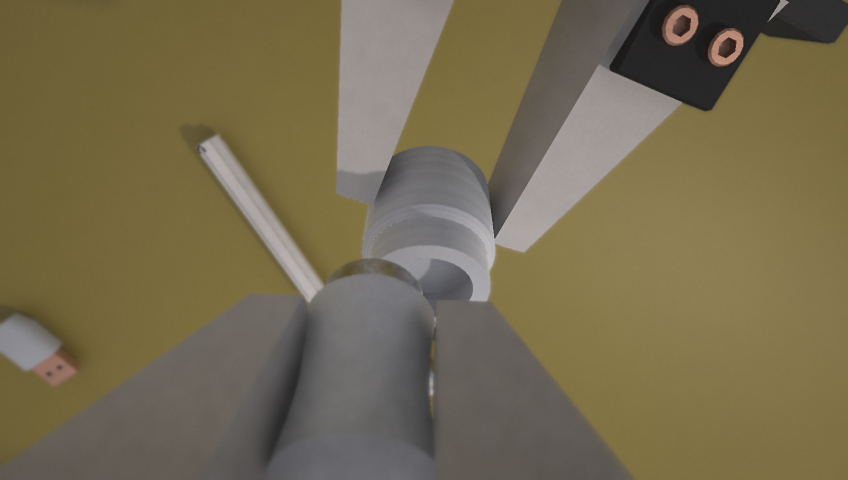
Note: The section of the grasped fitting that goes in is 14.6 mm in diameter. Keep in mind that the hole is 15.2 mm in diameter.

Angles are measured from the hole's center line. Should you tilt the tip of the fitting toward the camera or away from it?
toward
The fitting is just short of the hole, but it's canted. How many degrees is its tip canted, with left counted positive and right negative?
+2°
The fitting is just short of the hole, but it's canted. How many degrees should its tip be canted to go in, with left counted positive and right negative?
-2°
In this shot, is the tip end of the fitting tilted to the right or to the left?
It's tilted to the left.
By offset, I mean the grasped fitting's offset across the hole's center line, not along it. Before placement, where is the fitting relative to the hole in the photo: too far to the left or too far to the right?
It's too far to the left.
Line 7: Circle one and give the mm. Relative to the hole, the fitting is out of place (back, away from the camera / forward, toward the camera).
Forward, toward the camera, 6 mm
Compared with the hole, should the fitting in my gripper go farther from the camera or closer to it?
It should go farther from the camera.
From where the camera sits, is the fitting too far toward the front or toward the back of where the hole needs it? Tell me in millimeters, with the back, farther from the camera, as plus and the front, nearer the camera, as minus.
-6 mm
